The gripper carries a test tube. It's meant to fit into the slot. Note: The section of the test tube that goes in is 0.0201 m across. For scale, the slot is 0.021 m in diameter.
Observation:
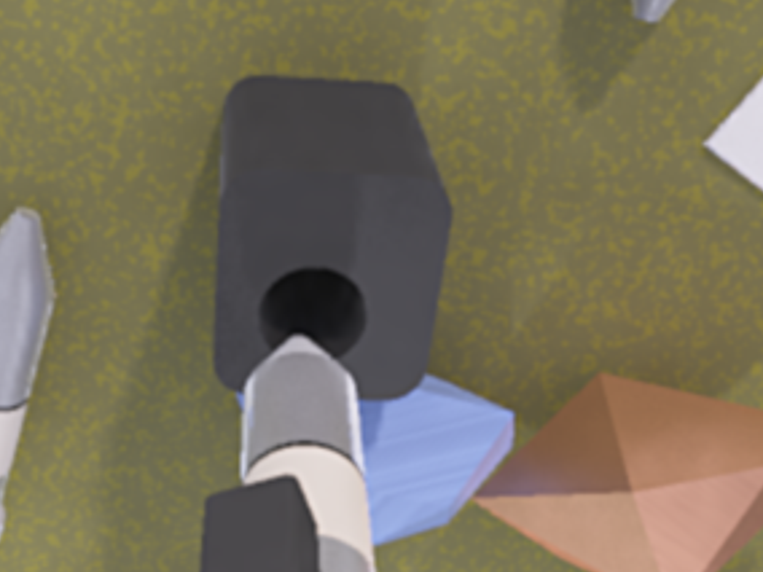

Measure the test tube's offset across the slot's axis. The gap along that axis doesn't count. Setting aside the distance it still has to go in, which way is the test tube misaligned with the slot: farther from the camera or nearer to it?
Farther
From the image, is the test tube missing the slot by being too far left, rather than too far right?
Yes
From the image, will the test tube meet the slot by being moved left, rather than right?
No
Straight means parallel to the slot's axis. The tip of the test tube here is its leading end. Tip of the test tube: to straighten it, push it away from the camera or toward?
Away
